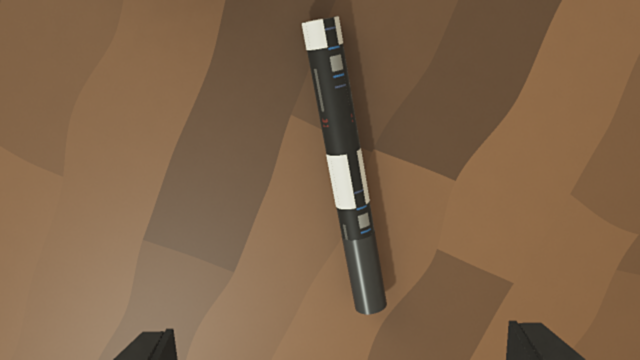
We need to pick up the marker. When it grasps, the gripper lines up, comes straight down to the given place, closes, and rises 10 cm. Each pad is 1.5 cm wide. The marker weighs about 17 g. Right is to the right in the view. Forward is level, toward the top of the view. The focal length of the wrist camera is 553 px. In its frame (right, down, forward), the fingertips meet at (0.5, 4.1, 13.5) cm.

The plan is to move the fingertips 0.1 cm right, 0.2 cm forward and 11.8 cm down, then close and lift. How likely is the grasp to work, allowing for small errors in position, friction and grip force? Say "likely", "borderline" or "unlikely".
unlikely
